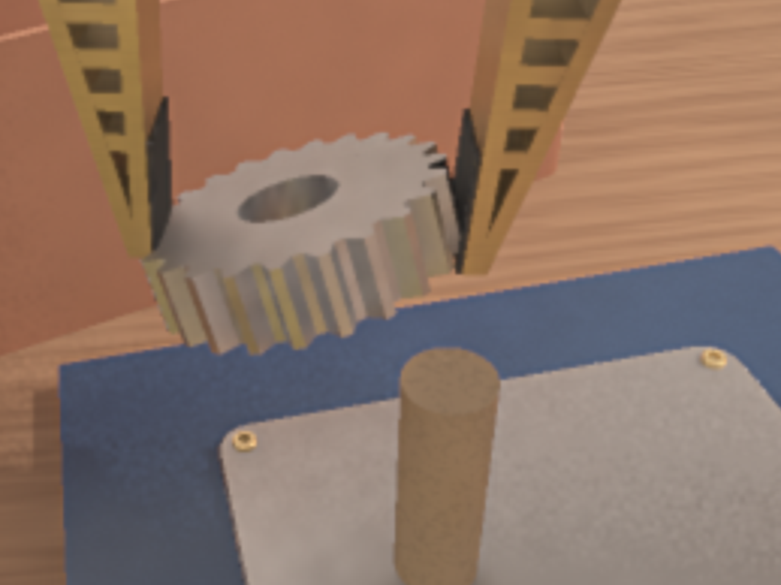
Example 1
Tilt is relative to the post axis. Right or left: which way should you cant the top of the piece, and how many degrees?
Right, 14.4 degrees
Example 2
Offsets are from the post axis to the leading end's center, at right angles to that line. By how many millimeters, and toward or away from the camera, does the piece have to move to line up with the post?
6 mm toward the camera.
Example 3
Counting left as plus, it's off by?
20 mm
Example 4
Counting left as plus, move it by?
-20 mm
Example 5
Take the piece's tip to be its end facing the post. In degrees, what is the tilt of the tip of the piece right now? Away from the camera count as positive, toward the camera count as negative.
-10.5°
